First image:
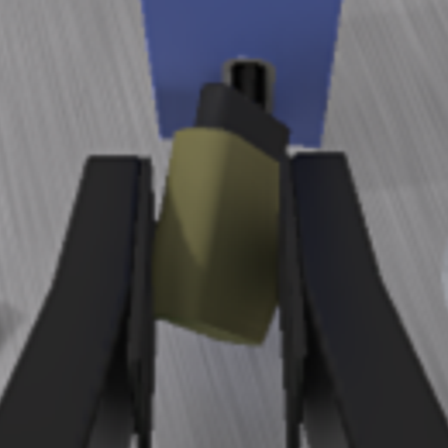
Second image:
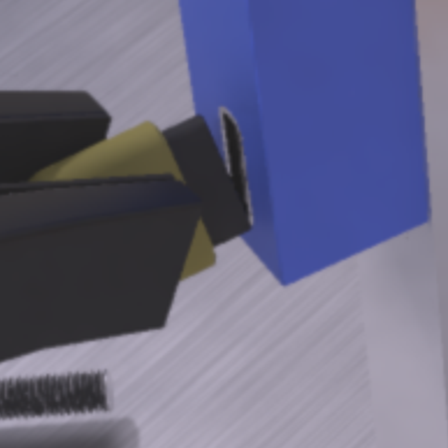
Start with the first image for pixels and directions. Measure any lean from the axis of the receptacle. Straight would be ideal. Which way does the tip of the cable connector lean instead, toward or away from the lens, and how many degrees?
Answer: Toward the lens, 8°
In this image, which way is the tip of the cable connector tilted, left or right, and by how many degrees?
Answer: Right, 5 degrees
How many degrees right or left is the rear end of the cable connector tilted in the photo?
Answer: 5° left.
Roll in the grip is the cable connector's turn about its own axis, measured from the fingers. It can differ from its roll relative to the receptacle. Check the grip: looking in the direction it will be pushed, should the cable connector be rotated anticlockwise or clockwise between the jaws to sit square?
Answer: It should be rotated clockwise between the jaws.
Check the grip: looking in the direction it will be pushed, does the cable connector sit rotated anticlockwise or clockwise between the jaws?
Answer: It sits rotated anticlockwise between the jaws.
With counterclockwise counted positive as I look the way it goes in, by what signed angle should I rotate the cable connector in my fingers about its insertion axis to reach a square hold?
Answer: -31°
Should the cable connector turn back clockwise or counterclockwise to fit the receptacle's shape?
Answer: clockwise
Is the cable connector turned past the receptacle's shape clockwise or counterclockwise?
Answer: counterclockwise
